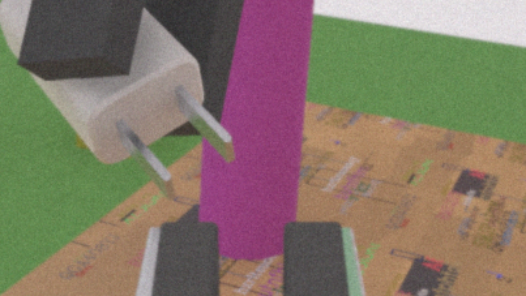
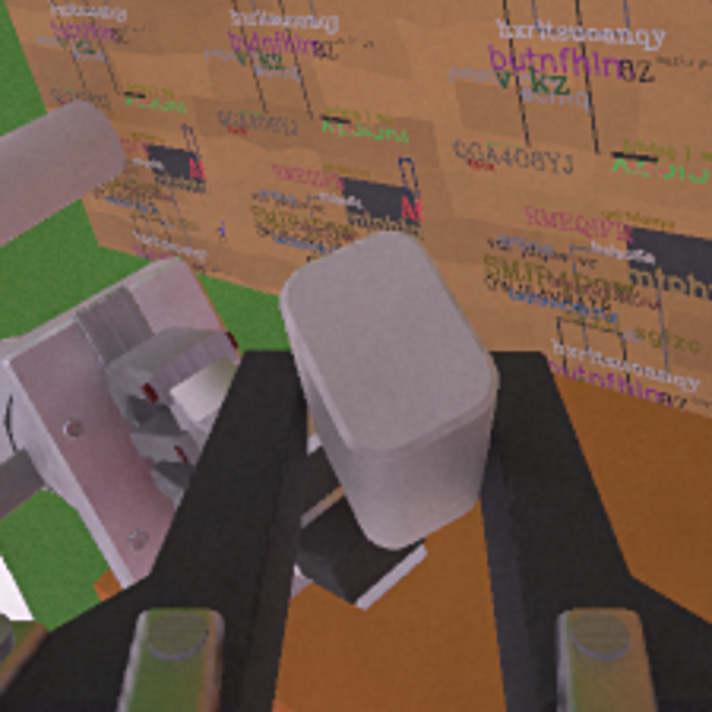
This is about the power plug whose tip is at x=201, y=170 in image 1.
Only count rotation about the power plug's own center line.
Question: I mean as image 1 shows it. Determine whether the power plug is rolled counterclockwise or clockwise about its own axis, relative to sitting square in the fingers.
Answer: Clockwise
